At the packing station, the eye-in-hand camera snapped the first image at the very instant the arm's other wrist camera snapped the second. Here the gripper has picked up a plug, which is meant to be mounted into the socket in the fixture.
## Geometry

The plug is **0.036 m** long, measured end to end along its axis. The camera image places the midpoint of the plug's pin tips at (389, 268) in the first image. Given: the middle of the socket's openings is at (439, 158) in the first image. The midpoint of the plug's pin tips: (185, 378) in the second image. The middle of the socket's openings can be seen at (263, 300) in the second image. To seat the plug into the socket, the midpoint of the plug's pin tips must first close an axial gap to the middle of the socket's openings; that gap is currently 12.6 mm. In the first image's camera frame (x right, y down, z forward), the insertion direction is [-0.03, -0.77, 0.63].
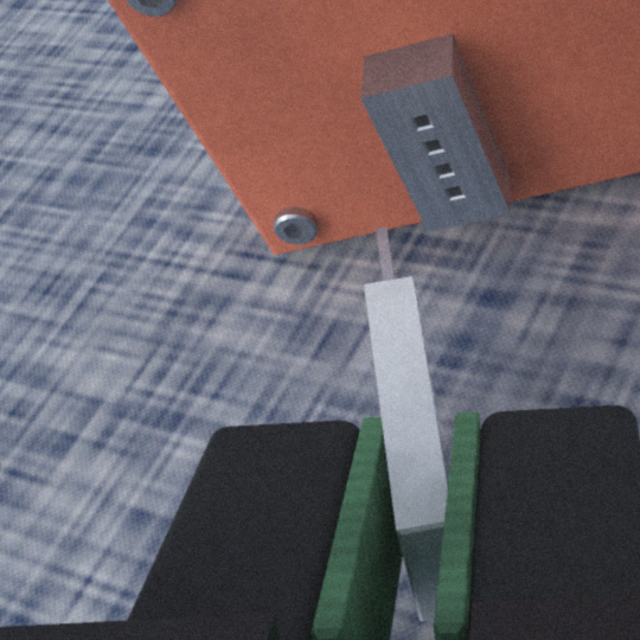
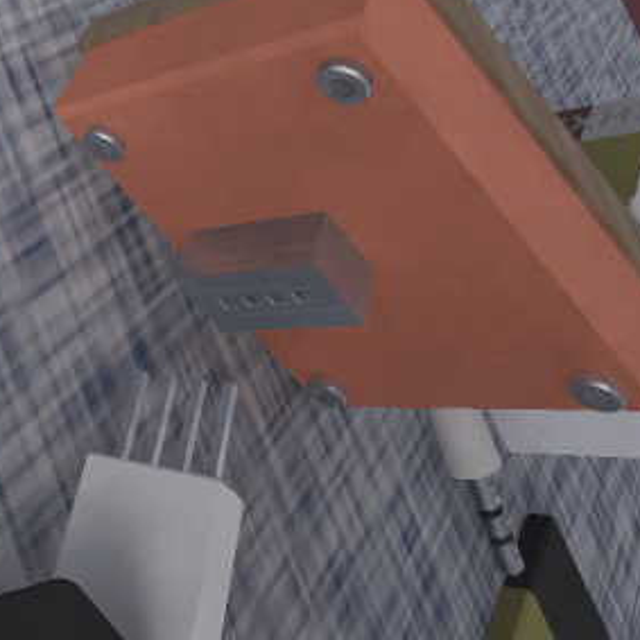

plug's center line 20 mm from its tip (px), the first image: (412, 424)
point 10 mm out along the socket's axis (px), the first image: (437, 227)
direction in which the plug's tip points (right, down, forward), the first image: [-0.18, -0.75, 0.64]
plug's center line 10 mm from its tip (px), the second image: (159, 492)
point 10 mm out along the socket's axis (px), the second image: (238, 389)
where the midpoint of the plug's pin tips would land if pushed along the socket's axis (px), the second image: (221, 268)
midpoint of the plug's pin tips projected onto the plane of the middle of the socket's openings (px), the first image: (394, 181)

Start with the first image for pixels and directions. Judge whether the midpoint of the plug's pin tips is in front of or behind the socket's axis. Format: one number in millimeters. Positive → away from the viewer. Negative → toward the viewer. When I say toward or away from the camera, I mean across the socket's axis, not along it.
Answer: 3.6

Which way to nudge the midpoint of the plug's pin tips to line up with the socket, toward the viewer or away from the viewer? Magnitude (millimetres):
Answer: toward, 3.6 mm

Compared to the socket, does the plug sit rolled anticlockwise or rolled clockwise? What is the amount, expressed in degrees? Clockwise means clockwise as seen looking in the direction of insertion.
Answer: clockwise, 13°

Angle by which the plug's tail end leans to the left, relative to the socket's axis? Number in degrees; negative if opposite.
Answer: -8

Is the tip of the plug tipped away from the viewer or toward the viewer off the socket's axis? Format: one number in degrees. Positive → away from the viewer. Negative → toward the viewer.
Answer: 2

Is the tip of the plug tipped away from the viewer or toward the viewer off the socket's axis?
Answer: away

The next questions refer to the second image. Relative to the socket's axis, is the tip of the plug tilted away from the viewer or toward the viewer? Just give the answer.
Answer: toward

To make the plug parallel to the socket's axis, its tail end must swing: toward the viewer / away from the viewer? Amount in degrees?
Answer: toward, 7°
